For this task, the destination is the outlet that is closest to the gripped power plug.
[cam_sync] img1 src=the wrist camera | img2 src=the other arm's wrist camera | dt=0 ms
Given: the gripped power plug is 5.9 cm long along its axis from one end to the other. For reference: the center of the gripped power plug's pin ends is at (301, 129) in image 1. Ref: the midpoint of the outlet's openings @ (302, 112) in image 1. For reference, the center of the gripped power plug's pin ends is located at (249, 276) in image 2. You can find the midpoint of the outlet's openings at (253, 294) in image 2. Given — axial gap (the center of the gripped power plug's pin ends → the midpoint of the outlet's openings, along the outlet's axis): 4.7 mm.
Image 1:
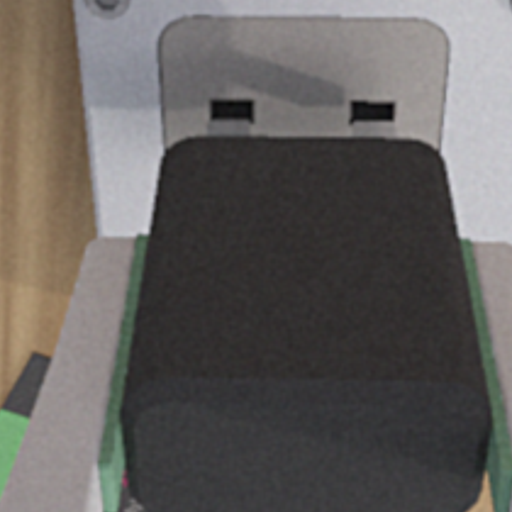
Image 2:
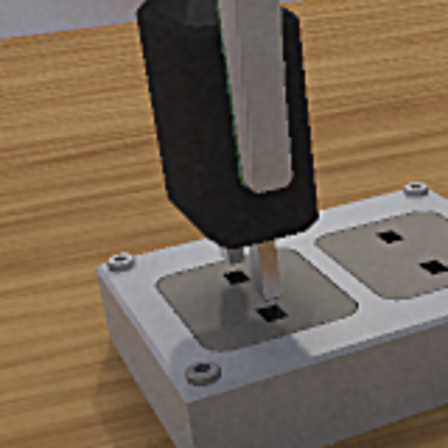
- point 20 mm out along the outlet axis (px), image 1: (303, 198)
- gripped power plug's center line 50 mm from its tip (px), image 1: (304, 400)
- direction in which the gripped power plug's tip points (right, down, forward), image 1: [0.02, -0.50, 0.87]
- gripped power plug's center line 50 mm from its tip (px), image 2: (218, 50)
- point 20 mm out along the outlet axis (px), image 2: (242, 211)
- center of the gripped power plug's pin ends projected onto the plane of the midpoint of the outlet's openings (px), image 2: (252, 295)
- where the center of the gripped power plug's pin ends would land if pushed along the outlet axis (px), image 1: (300, 110)
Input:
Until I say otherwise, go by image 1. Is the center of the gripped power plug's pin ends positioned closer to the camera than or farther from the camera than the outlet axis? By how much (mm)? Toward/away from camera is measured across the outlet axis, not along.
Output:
0 mm
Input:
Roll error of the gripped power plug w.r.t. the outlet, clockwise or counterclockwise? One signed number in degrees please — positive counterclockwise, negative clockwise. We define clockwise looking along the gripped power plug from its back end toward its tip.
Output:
0
